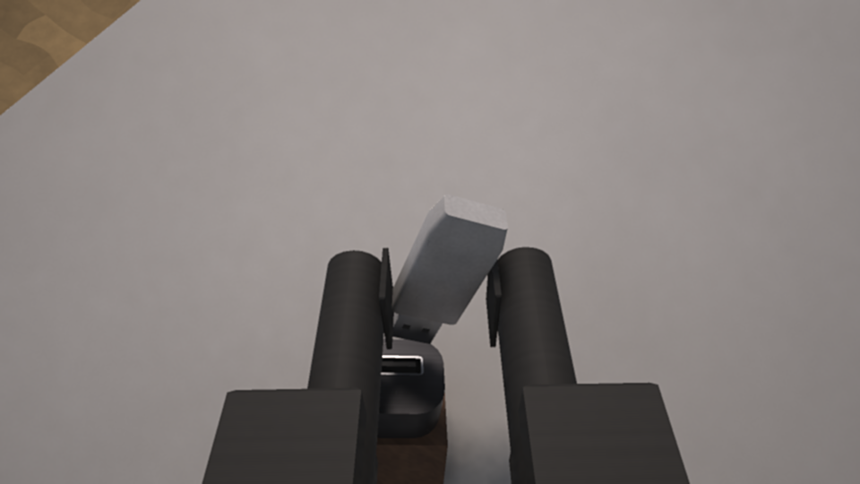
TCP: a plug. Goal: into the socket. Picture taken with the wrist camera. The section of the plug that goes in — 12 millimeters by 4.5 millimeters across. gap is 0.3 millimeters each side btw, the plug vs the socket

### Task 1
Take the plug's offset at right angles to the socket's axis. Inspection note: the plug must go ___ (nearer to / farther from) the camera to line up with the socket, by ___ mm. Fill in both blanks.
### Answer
Nearer to, 3 mm

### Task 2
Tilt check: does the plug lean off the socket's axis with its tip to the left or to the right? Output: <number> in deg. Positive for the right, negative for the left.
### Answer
-14

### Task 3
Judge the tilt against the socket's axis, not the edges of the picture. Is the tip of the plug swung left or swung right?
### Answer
It's swung left.

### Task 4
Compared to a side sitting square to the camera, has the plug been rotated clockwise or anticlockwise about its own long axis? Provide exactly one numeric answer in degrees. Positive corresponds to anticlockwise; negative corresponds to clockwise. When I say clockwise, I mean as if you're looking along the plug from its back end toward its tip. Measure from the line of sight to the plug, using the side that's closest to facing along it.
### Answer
+22

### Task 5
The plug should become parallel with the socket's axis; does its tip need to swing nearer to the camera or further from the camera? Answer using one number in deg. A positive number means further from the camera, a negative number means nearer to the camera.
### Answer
+2

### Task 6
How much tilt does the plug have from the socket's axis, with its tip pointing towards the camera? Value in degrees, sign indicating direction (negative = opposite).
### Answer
+2

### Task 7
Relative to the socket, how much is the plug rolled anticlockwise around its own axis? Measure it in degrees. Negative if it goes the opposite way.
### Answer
-2

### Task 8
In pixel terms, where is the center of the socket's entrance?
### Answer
[398, 365]

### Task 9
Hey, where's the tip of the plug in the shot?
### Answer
[409, 333]

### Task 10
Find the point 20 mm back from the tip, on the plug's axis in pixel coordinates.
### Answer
[434, 288]

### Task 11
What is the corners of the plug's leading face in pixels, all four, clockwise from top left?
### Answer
[388, 322], [430, 331], [430, 344], [387, 336]

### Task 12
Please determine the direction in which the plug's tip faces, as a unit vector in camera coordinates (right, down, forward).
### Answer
[-0.34, 0.66, 0.67]

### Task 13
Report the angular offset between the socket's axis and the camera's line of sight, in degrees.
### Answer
32 degrees

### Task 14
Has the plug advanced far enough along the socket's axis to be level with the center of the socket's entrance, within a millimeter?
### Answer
no

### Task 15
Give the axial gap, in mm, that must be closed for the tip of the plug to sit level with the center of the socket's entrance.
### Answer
11 mm

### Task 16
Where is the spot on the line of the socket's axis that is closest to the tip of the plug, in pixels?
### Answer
[401, 343]

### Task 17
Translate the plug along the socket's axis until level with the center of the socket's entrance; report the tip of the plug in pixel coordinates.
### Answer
[406, 355]
